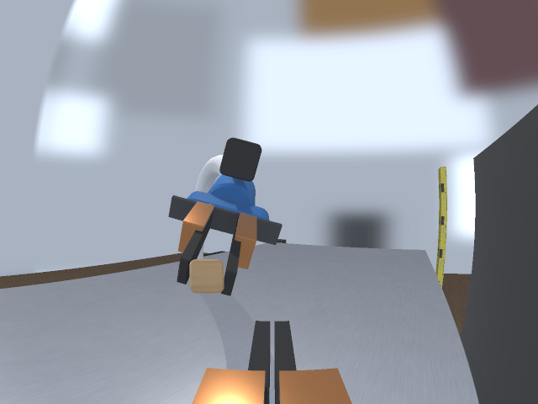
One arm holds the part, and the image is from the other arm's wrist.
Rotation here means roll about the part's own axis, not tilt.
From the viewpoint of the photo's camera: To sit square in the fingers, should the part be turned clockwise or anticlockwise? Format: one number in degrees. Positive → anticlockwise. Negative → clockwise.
-15.2

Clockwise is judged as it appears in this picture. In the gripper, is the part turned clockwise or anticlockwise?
Anticlockwise

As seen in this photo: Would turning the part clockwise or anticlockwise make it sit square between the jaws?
Clockwise

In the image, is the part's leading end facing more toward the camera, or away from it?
Toward

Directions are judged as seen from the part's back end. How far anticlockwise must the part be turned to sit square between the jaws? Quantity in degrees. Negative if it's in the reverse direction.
15.2
